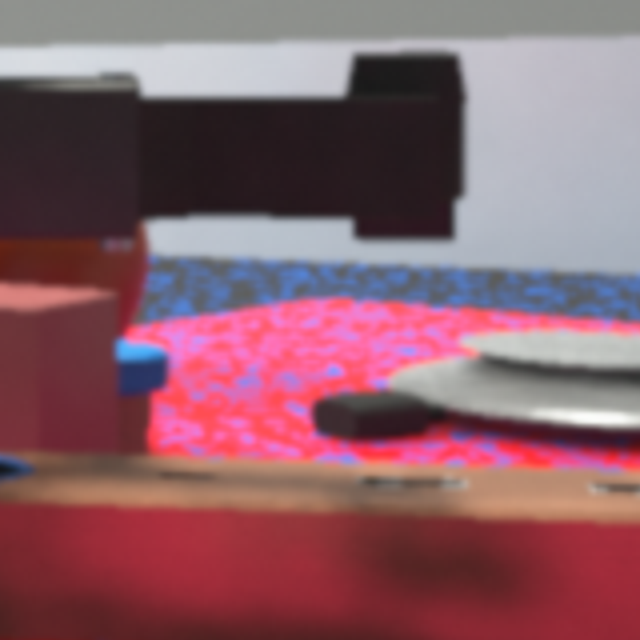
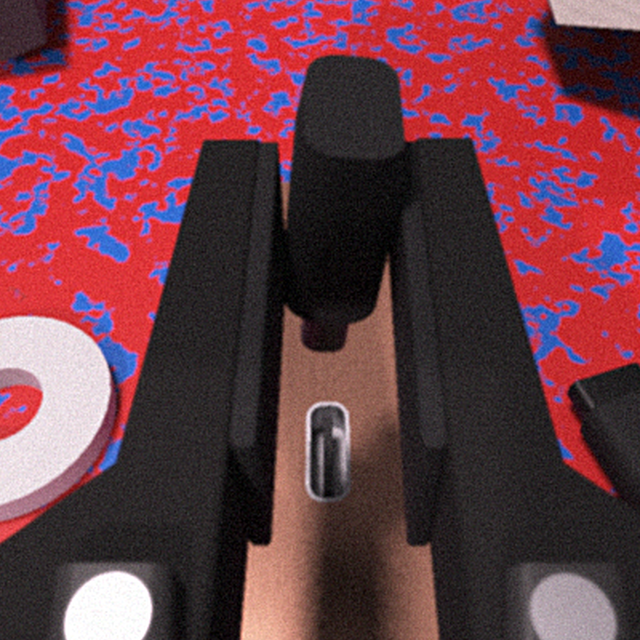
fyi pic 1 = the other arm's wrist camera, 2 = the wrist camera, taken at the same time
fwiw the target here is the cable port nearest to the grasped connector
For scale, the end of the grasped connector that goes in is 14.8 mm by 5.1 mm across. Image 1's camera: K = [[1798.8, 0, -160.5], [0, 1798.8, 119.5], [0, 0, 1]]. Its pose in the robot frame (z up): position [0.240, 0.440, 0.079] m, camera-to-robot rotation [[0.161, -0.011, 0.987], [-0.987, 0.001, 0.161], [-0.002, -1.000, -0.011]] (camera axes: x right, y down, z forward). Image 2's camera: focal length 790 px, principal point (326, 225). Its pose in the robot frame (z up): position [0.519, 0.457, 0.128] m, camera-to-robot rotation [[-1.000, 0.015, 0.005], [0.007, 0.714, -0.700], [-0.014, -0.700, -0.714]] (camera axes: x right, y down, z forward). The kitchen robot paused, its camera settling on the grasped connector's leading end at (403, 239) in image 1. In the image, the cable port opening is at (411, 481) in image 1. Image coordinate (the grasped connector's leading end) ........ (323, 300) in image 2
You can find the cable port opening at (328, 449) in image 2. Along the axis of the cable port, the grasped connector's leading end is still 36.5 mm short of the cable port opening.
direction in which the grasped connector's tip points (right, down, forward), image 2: [-0.10, 0.69, 0.71]

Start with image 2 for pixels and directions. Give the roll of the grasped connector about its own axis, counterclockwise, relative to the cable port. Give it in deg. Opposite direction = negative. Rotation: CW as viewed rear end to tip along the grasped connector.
-1
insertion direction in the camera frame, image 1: [0.00, 1.00, 0.01]
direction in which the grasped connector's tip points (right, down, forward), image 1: [0.03, 0.99, 0.12]
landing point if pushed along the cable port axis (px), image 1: (403, 481)

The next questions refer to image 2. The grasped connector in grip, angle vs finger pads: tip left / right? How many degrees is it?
6 degrees left
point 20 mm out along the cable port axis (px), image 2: (326, 373)
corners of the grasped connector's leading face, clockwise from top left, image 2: (303, 250), (345, 253), (346, 355), (299, 352)

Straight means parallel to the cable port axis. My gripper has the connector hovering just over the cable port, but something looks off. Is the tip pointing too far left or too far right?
Too far left.
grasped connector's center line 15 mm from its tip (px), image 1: (404, 139)
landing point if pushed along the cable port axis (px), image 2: (327, 457)
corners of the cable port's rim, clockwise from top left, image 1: (357, 476), (460, 479), (467, 487), (362, 484)
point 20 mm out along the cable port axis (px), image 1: (411, 348)
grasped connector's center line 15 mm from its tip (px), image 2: (338, 206)

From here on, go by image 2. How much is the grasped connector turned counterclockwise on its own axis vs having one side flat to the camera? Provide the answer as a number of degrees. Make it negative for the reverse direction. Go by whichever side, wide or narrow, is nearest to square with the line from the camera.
6

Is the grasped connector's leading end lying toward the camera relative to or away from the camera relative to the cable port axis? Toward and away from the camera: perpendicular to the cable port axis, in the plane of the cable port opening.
toward

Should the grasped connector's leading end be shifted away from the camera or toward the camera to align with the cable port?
away

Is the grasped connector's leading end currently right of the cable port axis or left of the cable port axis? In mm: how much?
0 mm
